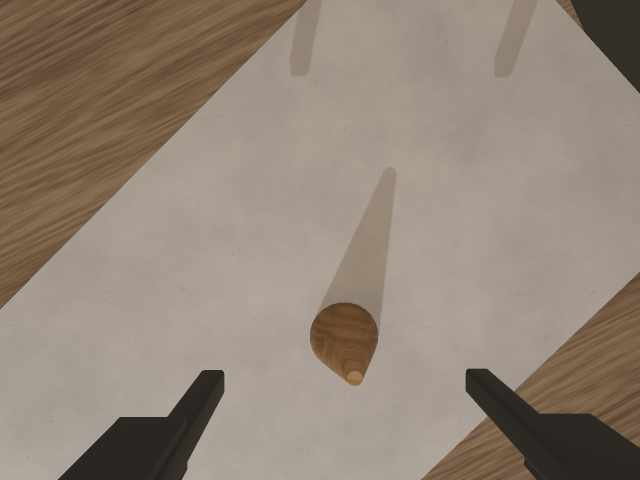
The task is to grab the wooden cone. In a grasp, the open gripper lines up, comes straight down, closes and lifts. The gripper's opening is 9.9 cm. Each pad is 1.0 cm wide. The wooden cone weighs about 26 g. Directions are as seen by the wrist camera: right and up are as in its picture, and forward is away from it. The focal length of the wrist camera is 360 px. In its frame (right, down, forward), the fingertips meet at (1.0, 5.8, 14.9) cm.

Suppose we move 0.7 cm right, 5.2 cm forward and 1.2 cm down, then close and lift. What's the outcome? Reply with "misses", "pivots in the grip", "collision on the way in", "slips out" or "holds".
holds

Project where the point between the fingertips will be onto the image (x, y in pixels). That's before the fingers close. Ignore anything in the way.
(351, 364)

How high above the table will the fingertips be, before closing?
4.0 cm
